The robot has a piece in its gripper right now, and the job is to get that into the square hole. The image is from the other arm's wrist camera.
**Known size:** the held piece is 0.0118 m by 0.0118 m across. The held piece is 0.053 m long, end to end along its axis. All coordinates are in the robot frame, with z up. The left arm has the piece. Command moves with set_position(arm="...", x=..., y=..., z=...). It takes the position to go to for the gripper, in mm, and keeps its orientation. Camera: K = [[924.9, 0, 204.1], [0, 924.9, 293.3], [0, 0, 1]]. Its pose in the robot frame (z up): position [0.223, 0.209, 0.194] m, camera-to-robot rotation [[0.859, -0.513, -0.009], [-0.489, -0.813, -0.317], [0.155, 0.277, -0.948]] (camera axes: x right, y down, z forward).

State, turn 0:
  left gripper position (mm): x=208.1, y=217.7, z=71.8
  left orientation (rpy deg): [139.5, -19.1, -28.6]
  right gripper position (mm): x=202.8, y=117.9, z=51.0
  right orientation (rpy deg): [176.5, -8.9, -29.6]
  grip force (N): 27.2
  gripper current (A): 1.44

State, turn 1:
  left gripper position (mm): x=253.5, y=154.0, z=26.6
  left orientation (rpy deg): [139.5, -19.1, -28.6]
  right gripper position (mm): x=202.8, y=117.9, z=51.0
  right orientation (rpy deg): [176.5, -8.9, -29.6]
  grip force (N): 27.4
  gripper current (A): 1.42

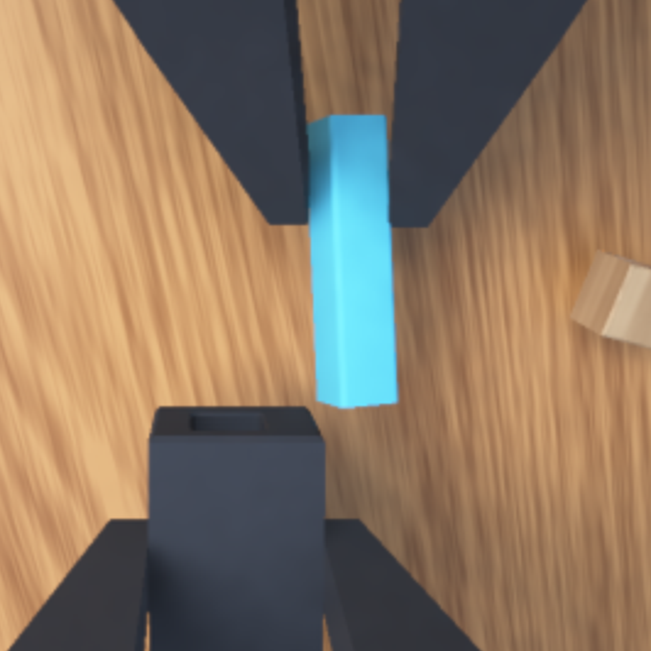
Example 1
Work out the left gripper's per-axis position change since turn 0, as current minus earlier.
x=45.4, y=-63.7, z=-45.2
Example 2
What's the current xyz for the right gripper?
x=202.8, y=117.9, z=51.0
